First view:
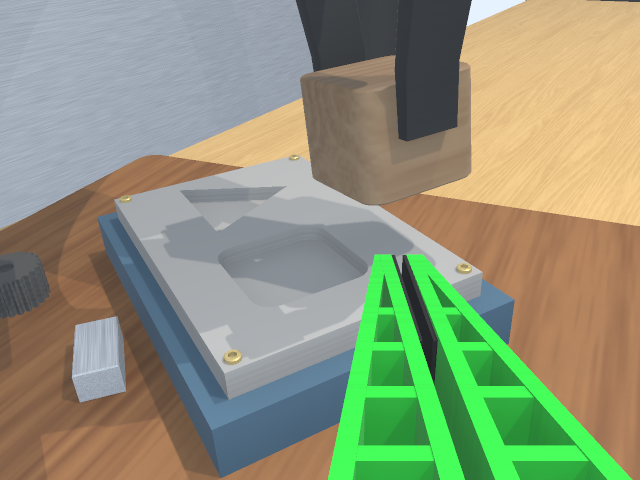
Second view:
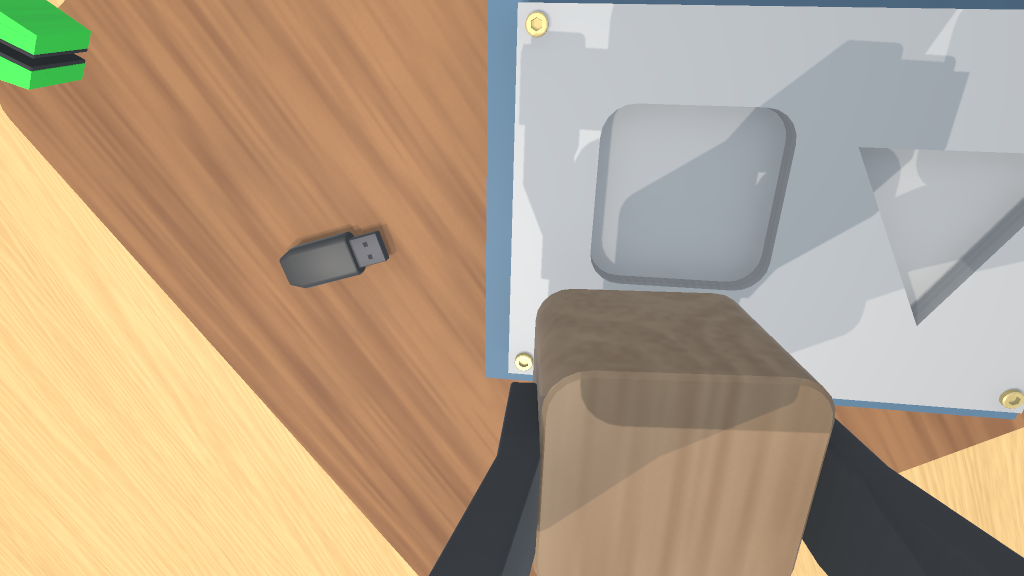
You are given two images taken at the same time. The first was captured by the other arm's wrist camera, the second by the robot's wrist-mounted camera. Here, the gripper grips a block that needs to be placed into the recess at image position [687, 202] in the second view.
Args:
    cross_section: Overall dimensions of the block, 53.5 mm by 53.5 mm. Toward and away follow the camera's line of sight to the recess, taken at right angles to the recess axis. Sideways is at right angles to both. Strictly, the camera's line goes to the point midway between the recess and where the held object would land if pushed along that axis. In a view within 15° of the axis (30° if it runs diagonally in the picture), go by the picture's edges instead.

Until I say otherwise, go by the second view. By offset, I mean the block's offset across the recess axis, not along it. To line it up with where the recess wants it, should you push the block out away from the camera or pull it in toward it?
Pull in
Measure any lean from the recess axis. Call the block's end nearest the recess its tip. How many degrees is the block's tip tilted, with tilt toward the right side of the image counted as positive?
-5°
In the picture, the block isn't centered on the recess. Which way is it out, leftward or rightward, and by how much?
Leftward, 33.4 mm
